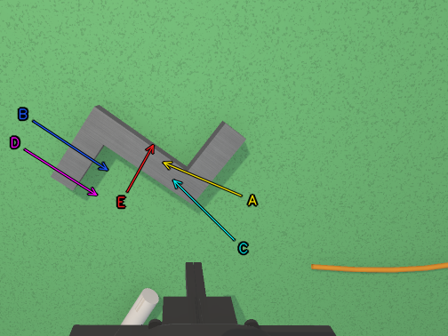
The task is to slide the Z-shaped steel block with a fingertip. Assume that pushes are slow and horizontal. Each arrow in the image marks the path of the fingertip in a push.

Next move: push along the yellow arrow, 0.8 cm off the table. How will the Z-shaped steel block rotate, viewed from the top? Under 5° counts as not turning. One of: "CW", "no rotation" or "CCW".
no rotation
